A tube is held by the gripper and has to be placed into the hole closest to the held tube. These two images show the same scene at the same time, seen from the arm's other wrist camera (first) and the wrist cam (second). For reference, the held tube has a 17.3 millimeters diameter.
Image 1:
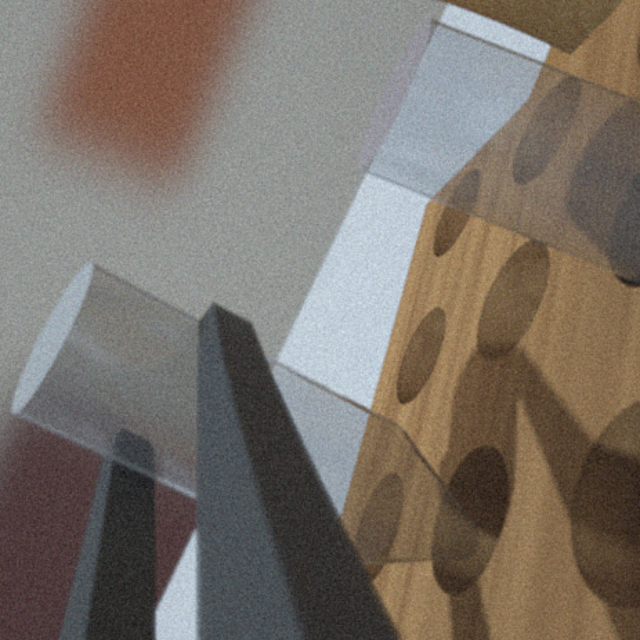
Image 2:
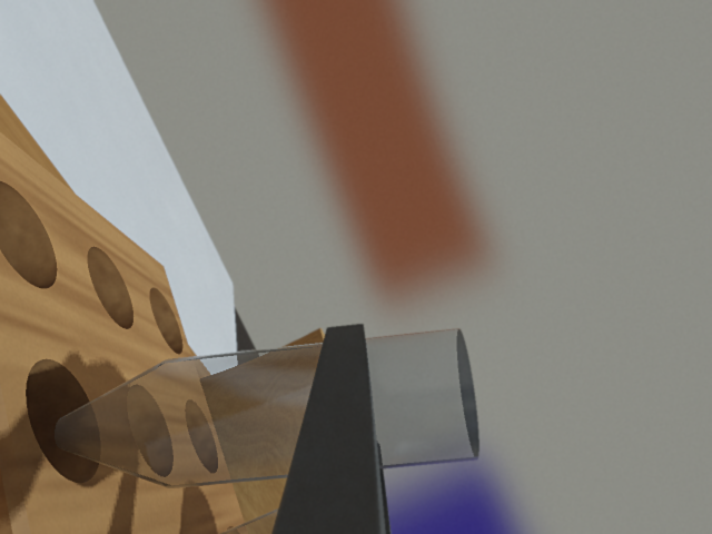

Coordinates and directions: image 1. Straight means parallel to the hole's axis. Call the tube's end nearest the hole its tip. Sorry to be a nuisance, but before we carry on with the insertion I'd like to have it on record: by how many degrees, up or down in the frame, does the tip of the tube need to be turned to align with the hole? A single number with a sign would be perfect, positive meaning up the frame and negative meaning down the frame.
+3°
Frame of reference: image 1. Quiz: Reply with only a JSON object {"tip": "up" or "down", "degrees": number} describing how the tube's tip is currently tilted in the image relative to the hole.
{"tip": "down", "degrees": 3}
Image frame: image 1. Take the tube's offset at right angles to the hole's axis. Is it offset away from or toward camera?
Toward
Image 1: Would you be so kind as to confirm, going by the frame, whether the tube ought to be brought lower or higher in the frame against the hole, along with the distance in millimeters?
Higher, 2.7 mm
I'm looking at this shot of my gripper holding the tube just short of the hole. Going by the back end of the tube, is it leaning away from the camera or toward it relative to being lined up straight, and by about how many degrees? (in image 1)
Toward the camera, 17°
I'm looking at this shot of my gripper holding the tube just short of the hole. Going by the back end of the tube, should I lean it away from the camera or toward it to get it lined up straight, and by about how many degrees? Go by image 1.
Away from the camera, 17°
